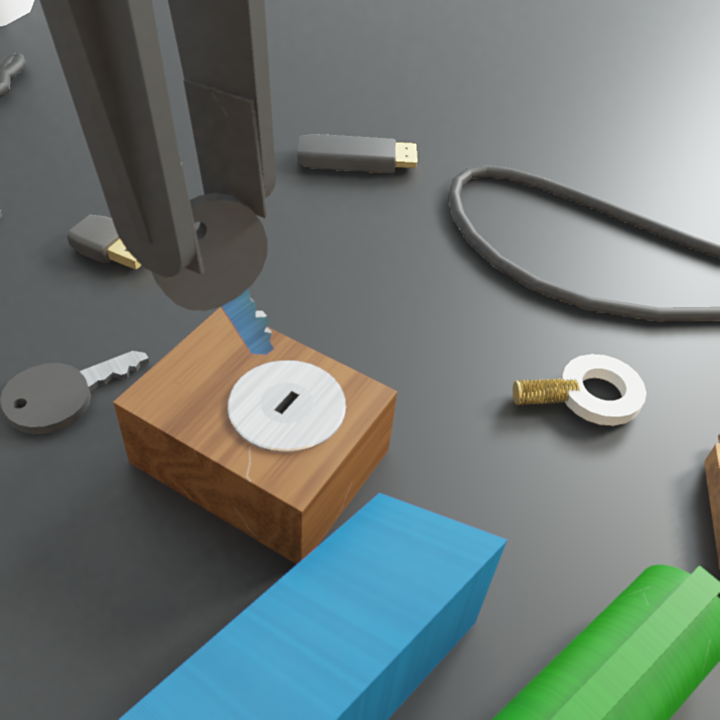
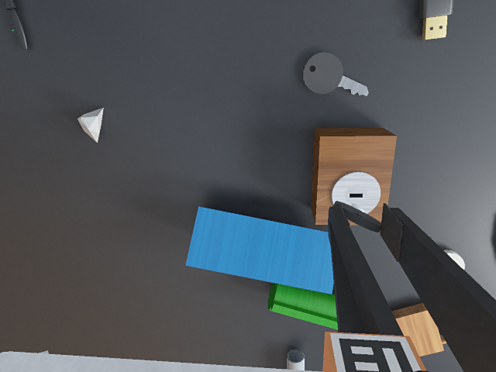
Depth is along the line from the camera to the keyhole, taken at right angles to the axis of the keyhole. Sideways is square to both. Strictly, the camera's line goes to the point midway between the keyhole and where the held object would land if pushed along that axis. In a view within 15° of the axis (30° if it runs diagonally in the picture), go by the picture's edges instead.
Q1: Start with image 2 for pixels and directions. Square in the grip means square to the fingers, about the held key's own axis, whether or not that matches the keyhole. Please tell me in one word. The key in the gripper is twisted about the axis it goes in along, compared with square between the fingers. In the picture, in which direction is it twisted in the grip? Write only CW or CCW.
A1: CW
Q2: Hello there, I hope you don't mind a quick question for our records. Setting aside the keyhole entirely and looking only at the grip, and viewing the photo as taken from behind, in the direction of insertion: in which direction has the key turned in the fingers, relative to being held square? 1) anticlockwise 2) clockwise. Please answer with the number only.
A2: 2
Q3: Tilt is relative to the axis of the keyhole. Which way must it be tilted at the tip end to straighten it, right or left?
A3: left
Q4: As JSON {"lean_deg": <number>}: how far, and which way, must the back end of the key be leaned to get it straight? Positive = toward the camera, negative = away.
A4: {"lean_deg": -20}
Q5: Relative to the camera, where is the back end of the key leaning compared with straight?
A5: Toward the camera
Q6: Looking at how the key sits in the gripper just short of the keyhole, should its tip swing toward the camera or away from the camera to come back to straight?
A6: Its tip should swing 20° toward the camera.
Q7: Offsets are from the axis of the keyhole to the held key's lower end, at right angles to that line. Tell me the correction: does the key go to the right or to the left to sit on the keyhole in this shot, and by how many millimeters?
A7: To the right, 3.3 millimeters
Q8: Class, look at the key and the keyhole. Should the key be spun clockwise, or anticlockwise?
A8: anticlockwise
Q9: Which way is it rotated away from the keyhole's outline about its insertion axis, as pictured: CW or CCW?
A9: CW
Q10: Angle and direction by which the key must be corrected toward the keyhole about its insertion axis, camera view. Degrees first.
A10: 24° counterclockwise
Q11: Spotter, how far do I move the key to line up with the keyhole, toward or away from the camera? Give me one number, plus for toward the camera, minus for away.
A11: -4.3 mm
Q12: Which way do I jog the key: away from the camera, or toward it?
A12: away
